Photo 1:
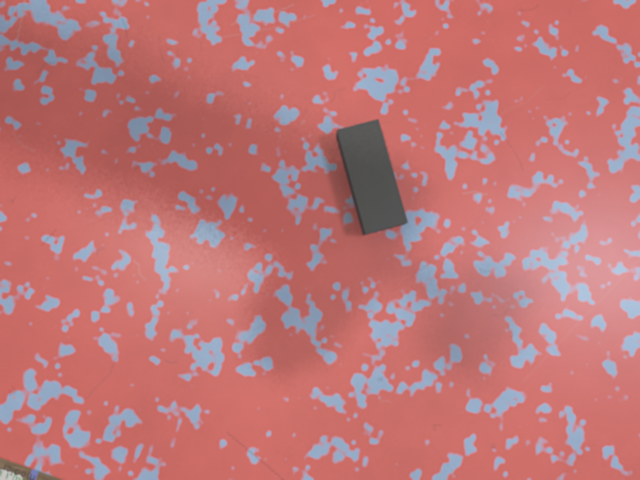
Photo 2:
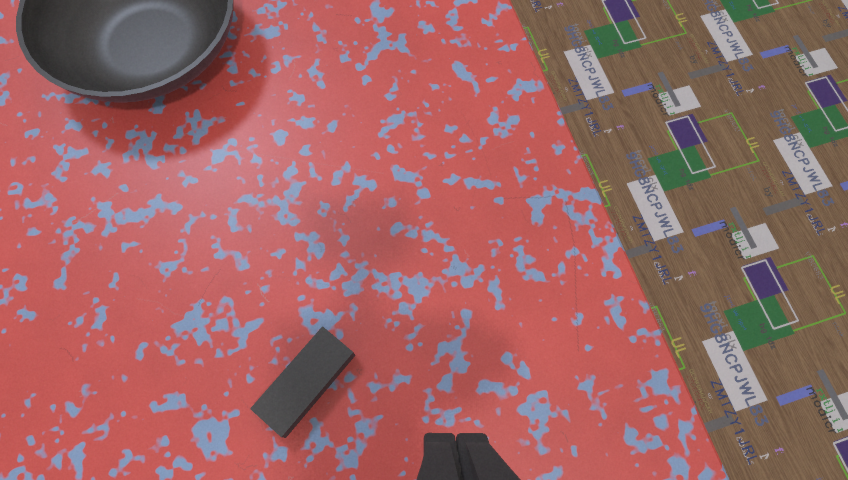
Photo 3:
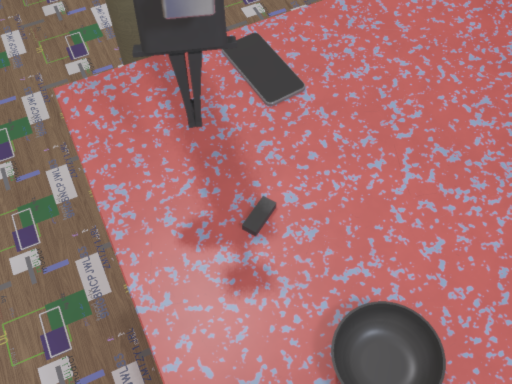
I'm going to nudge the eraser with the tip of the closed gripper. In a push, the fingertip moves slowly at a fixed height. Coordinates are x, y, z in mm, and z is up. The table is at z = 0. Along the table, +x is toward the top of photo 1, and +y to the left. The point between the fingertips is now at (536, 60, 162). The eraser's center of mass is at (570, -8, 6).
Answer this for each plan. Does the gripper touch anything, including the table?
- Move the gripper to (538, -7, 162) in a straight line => No.
